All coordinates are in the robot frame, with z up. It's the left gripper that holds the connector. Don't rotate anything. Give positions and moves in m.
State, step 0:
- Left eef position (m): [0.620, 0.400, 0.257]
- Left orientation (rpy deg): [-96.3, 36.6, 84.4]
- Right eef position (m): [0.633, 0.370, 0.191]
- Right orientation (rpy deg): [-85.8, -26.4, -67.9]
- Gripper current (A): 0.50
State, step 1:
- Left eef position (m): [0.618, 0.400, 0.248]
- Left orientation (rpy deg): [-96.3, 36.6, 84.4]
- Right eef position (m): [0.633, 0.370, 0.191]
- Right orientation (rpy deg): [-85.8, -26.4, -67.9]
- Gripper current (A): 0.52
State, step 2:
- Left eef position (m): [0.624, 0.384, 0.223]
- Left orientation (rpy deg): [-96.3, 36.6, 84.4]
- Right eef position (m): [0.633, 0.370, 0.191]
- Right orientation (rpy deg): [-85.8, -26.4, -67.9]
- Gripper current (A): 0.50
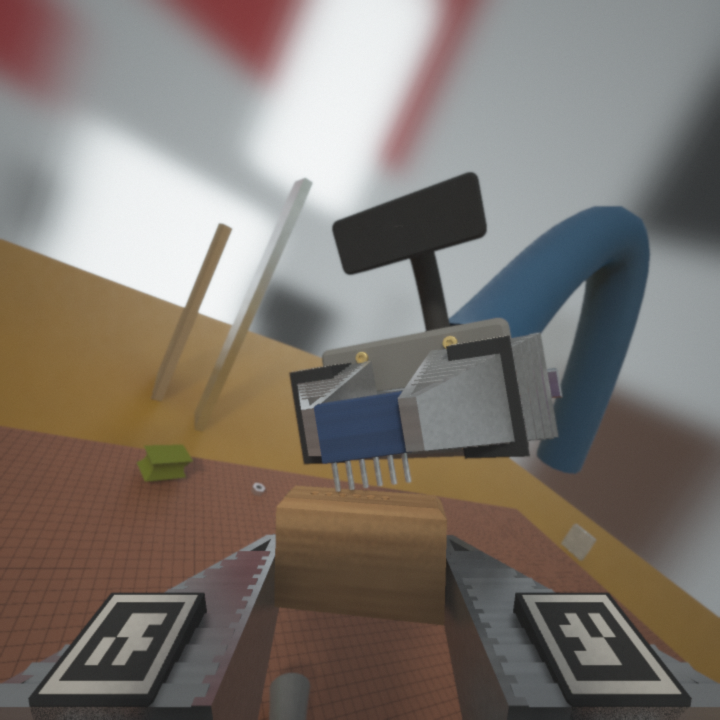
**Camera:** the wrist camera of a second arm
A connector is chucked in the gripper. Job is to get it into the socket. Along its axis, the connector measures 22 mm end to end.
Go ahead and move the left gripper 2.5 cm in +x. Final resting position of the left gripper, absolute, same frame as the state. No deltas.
[0.649, 0.384, 0.223]

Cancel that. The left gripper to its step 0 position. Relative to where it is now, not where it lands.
[-0.004, 0.016, 0.034]
